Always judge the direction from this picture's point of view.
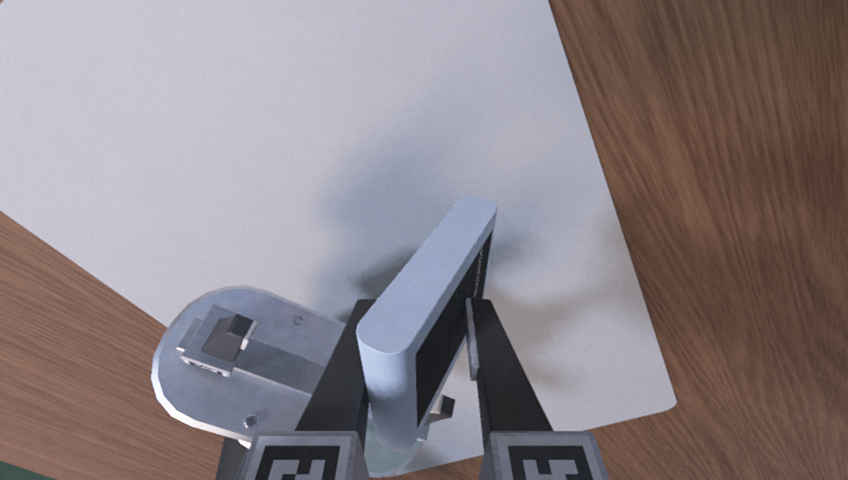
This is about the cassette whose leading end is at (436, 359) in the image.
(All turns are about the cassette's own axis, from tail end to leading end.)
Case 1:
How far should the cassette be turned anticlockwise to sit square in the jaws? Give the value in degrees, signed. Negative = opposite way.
28
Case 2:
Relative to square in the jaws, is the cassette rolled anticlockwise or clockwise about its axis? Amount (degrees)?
28 deg clockwise
